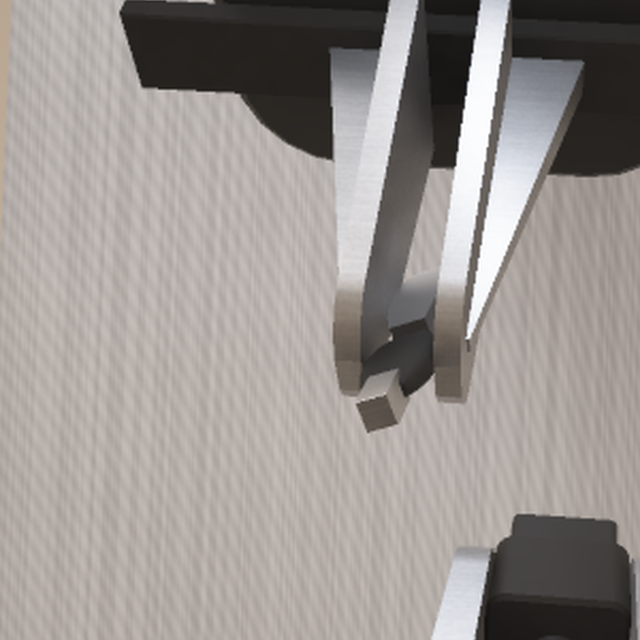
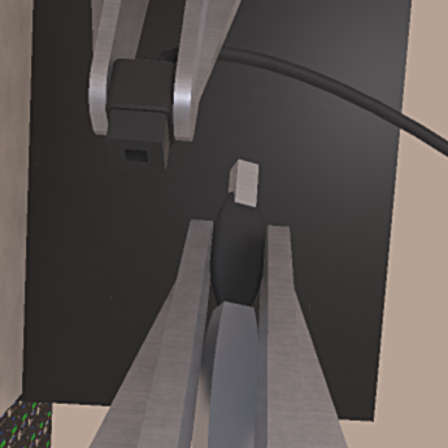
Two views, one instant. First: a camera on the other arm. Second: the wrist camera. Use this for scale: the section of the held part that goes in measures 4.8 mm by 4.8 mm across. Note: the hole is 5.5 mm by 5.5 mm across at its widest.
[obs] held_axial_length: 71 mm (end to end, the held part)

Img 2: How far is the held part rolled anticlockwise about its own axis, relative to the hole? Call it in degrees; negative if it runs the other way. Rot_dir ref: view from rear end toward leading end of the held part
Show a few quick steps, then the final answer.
Across its leading end, its midline runs from (234, 164) to (254, 169)
Matched to the hole, that would run from (233, 166) to (255, 167)
So it's rolled about 20° clockwise
So: -20
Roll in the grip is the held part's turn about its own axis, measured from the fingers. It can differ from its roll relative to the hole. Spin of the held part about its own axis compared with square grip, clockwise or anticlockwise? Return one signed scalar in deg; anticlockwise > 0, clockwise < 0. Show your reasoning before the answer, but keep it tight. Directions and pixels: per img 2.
Across its leading end, its midline runs from (234, 164) to (254, 169)
Square in the fingers, that would run from (233, 166) to (255, 167)
So it's rolled about 20° clockwise
So: -20
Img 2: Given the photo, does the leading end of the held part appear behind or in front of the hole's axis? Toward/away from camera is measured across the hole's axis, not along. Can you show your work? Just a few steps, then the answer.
Img 2: leading end at (244, 166), hole at (136, 156)
Img 1: leading end at (376, 413), hole at (562, 562)
Let g be the gap along the axis, d the offset away from img 2's camera, and s the offset to the right in img 2
s ≈ 25.5 mm
In img 2 it looks -1.9 mm out along the axis: 0.84 g + 0.53 d - 0.05 s = -1.9
In img 1 it looks 18.7 mm out along the axis: 0.49 g - 0.87 d - 0.09 s = 18.7
Solving: g = 10.7 mm, d = -18.1 mm
So: In front
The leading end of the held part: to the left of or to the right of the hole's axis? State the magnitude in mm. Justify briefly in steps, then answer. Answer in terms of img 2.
Leading end at (244, 166), hole at (136, 156)
Gap along the axis ≈ 10.7 mm
Pushed straight in, it lands at (247, 127)
Its miss has a component of 106.7 px to the right
Scale that way ≈ 4.18 px/mm
Offset = 106.7 / 4.18 = 25.5 mm
So: 25.5 mm right
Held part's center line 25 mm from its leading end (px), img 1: (405, 357)
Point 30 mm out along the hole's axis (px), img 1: (568, 471)
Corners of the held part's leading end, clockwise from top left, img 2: (238, 158), (258, 164), (250, 174), (230, 169)
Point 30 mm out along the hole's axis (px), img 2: (119, 265)
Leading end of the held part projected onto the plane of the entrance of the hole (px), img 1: (361, 443)
